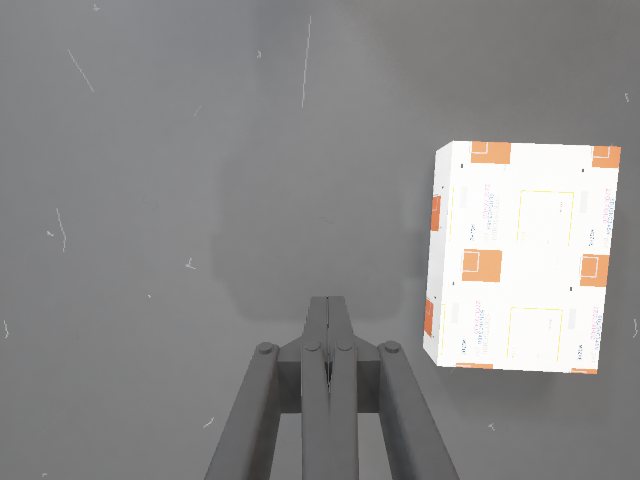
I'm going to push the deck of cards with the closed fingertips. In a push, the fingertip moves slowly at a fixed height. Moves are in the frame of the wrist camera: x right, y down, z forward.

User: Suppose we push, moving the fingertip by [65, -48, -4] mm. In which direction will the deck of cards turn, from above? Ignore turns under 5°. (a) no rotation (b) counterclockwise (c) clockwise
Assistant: c
